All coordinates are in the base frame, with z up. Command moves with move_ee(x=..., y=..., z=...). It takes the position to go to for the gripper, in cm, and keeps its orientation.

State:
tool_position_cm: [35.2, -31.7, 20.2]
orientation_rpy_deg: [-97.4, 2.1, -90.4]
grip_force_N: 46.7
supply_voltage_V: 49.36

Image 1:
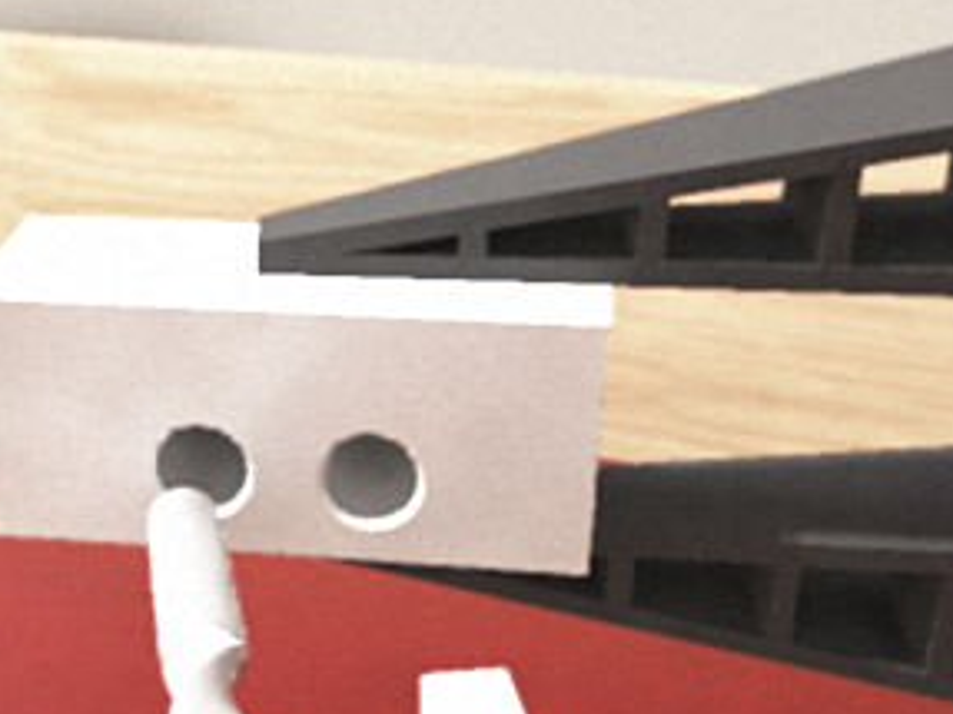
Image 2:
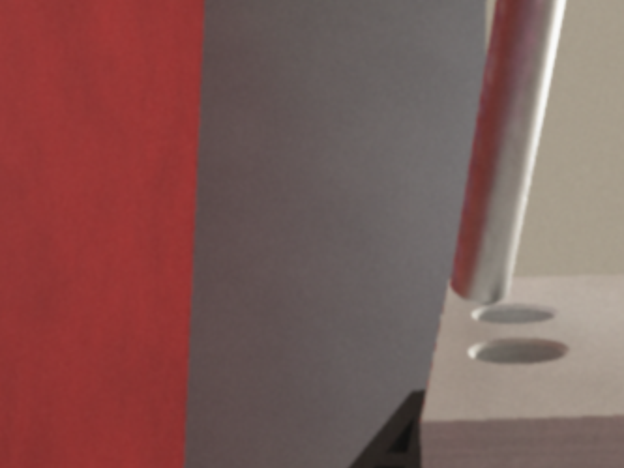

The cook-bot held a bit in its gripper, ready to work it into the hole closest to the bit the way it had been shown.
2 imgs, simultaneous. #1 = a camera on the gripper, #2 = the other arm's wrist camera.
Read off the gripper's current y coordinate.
-31.7
